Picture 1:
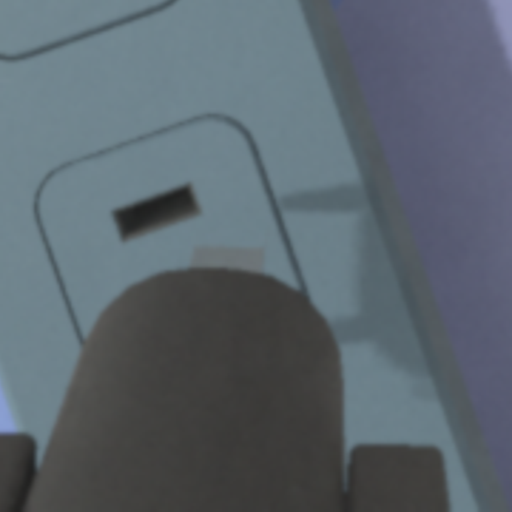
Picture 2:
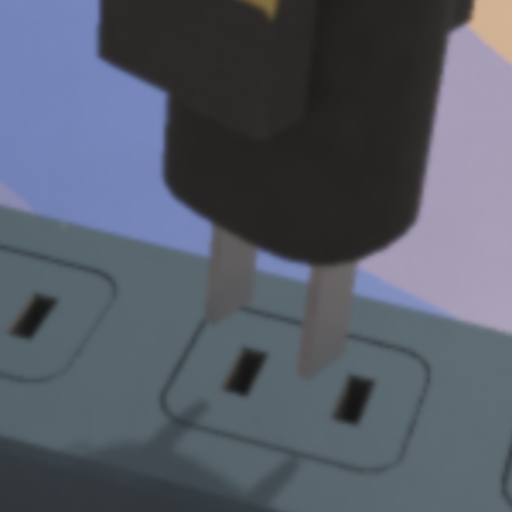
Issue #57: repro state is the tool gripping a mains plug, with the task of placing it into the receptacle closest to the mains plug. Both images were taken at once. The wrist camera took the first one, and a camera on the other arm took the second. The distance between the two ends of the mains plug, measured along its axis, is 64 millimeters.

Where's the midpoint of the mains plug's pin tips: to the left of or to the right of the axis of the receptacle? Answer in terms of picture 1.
Right

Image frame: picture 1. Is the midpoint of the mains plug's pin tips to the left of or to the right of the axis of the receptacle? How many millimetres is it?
Right, 5 mm

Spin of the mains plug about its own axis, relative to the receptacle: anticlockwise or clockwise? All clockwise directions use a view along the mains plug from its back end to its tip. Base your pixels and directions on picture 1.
Clockwise

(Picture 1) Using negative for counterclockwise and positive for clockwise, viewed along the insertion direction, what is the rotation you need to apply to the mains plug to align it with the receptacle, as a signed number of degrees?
-22°

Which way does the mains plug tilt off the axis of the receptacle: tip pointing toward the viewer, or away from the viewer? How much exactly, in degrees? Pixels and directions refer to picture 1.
0 deg
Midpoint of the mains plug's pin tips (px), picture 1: (225, 323)
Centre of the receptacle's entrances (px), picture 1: (178, 274)
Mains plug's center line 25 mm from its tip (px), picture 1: (202, 470)
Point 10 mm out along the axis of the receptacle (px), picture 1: (167, 319)
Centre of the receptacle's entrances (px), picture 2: (298, 385)
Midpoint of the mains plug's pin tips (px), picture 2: (273, 339)
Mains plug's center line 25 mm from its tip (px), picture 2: (296, 141)
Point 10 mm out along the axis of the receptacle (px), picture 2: (307, 314)
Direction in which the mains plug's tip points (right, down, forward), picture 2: [-0.12, 0.83, 0.54]
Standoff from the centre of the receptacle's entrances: 9 mm
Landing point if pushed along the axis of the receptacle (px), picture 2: (266, 405)
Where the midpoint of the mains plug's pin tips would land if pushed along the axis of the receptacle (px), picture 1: (232, 281)

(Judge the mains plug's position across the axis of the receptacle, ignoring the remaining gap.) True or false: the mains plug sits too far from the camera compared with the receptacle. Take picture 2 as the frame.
False

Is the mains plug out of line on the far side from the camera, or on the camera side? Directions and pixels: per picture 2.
On the camera side, 4 mm.
